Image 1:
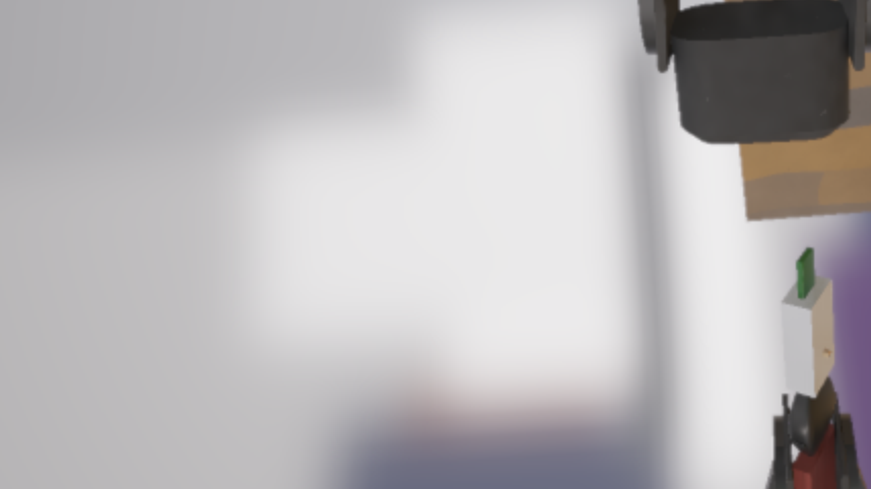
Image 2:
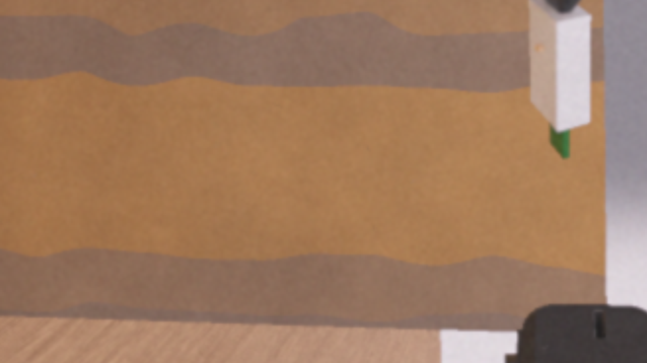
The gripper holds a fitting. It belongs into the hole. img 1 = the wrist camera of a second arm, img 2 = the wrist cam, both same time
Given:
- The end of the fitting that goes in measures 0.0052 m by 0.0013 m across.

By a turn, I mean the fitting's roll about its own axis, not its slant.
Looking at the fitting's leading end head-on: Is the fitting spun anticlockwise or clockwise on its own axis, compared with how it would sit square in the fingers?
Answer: clockwise

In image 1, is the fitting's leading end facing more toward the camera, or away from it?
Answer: toward

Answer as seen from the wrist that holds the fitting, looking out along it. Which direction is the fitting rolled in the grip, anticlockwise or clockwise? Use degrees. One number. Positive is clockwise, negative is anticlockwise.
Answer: -26
